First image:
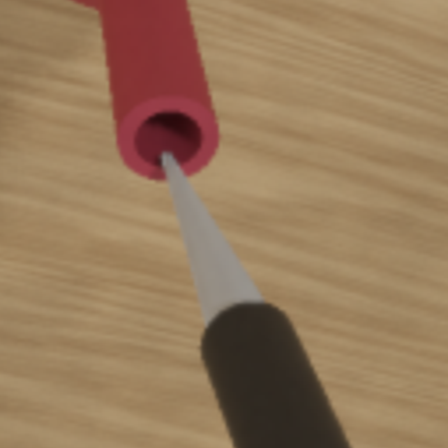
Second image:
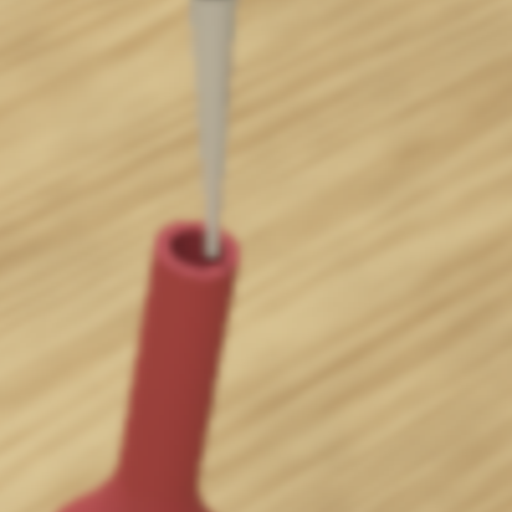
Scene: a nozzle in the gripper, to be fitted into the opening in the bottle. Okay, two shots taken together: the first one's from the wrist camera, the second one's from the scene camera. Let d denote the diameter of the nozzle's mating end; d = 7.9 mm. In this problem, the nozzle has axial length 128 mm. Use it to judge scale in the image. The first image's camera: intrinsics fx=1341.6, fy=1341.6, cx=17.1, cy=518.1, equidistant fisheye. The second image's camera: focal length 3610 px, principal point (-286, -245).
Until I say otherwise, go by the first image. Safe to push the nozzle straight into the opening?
Not yet. Swing the nozzle's tail end 6° left and 10° away from the camera, pivoting on its tip. Move the nozzle 0.7 mm right and 2.8 mm towards the camera. Then slide it straight in.
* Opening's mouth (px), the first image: (168, 139)
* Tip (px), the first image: (166, 157)
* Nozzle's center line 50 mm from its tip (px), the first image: (246, 341)
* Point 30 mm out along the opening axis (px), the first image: (192, 274)
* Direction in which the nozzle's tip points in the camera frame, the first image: [-0.08, -0.62, 0.78]
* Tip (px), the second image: (213, 254)
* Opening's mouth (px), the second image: (197, 248)
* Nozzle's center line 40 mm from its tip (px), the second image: (212, 38)
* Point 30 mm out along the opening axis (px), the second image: (222, 105)
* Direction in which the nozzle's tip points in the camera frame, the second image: [0.06, 0.91, 0.42]
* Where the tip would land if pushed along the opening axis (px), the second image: (212, 255)
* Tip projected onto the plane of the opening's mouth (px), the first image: (166, 156)
